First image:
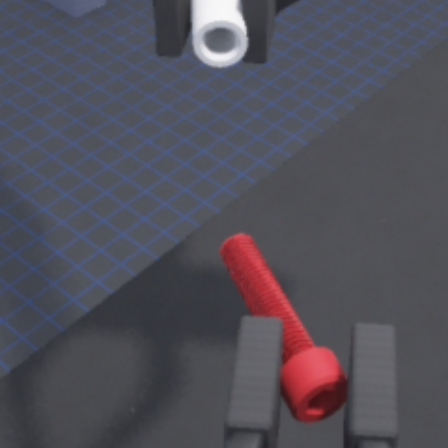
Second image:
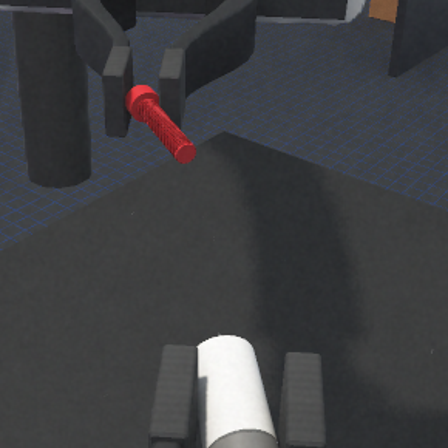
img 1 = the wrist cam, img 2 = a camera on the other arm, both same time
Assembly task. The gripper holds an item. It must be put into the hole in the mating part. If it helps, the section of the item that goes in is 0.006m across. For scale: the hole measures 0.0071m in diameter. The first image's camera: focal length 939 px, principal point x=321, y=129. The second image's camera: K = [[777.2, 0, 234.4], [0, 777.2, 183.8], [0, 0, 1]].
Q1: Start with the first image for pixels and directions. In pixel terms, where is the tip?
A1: x=236, y=247

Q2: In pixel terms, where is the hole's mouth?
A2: x=220, y=43

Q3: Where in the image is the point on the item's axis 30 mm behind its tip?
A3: x=312, y=382

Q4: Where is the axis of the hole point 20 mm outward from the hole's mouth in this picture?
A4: x=226, y=91

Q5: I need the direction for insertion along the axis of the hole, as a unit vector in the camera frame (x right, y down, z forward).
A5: [-0.15, -0.57, 0.81]

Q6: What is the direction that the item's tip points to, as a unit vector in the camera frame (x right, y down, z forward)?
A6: [-0.42, -0.55, 0.72]

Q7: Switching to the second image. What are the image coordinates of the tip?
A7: x=186, y=154

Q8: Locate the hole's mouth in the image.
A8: x=222, y=359

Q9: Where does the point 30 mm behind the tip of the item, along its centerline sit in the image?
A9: x=143, y=104

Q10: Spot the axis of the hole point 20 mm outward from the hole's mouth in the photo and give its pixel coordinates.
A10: x=206, y=287

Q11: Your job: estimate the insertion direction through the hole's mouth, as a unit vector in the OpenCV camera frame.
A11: [0.17, 0.56, -0.81]

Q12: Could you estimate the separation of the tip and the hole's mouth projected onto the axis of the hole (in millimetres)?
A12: 69.4 mm

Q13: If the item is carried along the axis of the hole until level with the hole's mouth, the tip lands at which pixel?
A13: x=231, y=353

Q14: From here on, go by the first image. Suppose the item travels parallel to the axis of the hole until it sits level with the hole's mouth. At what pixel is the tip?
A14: x=213, y=39

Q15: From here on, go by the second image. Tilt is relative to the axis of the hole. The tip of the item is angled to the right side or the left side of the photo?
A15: It is angled to the right side.

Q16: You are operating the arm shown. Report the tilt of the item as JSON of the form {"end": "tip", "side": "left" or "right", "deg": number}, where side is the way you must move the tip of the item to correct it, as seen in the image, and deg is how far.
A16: {"end": "tip", "side": "left", "deg": 17}

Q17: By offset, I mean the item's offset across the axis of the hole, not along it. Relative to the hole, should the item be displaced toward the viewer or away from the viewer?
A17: Away from the viewer

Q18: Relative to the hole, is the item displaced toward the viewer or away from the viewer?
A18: Toward the viewer

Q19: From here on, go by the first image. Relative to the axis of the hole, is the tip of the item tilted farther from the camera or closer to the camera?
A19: closer

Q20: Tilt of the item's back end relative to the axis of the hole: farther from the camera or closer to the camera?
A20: farther
